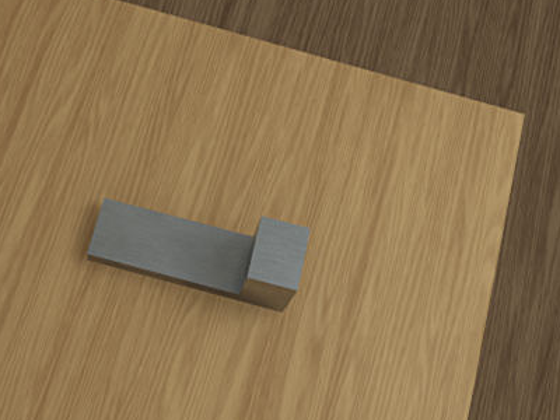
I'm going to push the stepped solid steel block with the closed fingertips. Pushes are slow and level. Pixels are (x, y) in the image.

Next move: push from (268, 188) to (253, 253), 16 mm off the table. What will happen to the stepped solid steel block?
It slides, and turns clockwise by about 15° (seen from above).

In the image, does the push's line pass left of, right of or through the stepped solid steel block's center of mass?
Right of it

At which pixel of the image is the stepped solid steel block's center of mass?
(223, 257)

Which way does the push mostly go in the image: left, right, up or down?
down
